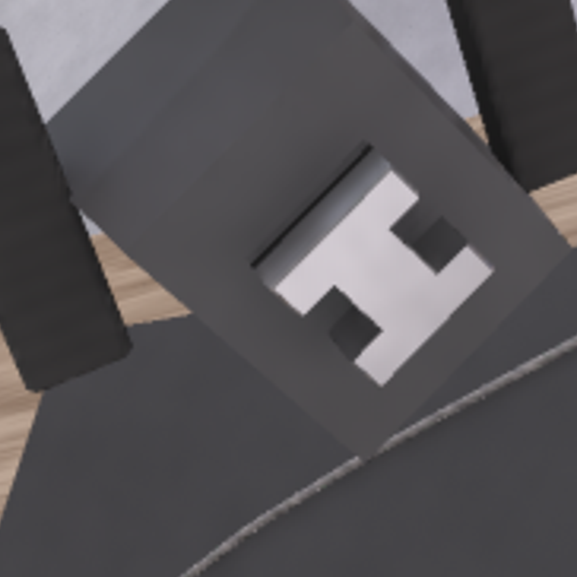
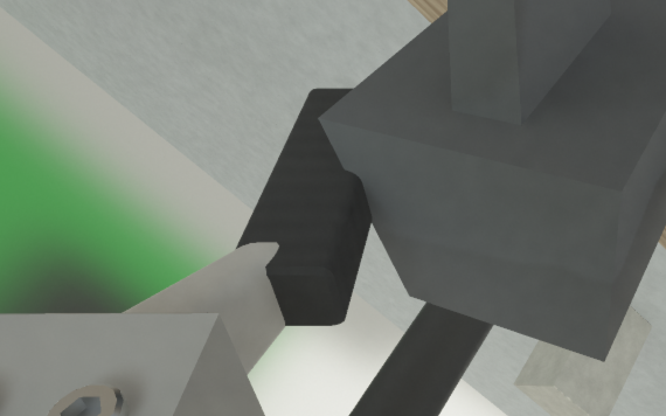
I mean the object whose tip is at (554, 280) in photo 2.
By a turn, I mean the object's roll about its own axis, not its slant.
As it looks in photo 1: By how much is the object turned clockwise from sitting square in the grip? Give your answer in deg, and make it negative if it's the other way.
-25
